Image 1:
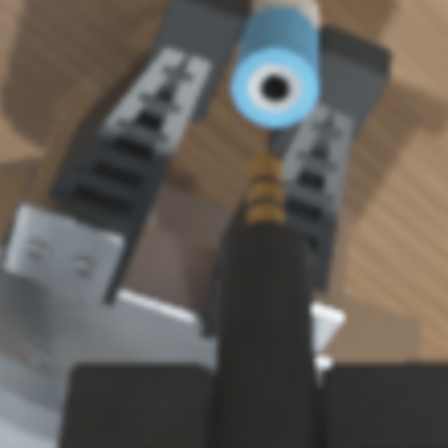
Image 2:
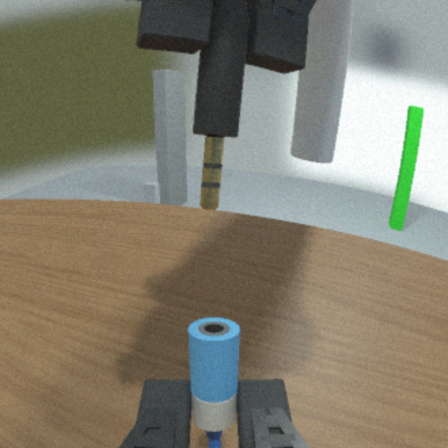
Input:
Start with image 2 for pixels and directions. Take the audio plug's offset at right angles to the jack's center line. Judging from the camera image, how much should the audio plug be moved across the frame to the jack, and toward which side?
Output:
0.9 mm toward the right

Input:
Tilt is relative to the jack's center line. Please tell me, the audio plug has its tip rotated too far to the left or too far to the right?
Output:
Too far to the left.

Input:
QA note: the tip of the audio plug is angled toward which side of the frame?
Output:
Left

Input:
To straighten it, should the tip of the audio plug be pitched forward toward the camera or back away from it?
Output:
The tip should be pitched forward toward the camera.

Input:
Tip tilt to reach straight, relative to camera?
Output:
3° toward the camera.

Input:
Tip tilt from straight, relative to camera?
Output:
3° away from the camera.

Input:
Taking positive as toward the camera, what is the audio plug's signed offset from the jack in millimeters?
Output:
-2.7 mm

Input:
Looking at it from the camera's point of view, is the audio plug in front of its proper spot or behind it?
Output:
behind

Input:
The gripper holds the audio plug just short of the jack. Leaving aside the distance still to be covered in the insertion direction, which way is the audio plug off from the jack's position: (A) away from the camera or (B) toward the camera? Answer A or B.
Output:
A
